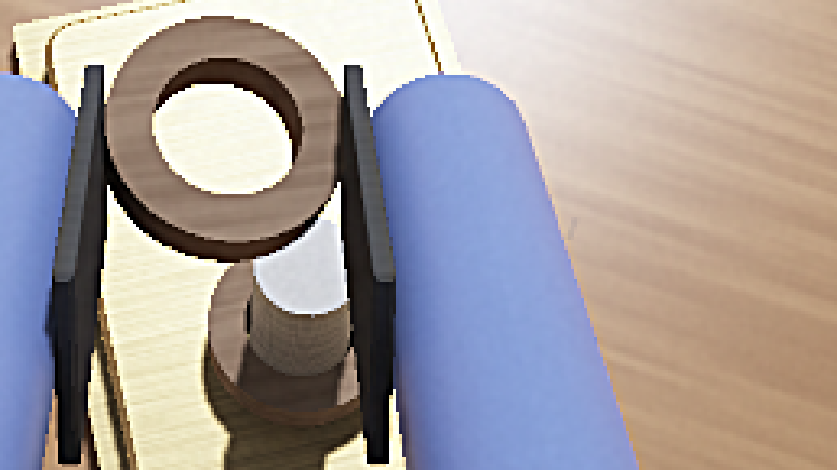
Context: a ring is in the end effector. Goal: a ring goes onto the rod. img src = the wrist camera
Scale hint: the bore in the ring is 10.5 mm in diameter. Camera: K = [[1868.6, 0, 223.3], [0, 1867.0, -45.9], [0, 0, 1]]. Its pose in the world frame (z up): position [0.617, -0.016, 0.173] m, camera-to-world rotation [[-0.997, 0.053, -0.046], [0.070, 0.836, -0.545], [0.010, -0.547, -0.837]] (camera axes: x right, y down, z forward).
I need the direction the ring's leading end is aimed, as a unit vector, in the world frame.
[0.15, -0.05, -0.99]
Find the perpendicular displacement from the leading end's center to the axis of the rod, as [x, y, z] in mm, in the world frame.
[-8.2, -4.0, 0.0]
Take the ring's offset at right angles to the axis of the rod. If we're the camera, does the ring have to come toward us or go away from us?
away from us
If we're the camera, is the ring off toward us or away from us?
toward us
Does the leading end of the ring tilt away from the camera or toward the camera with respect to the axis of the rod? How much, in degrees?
away, 2°
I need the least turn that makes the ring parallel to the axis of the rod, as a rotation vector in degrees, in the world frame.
[3, 8, 0]
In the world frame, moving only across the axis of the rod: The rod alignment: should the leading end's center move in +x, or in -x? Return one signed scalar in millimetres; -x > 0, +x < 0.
8.2
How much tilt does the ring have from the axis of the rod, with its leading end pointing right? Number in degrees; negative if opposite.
-9
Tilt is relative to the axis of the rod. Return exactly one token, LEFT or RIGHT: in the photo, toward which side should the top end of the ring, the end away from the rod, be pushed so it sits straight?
LEFT
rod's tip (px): [307, 264]
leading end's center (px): [219, 149]
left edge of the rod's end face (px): [254, 260]
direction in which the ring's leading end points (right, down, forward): [-0.16, 0.50, 0.85]
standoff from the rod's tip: 30.4 mm
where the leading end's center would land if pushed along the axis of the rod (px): [216, 314]
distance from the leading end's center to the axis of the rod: 9.1 mm
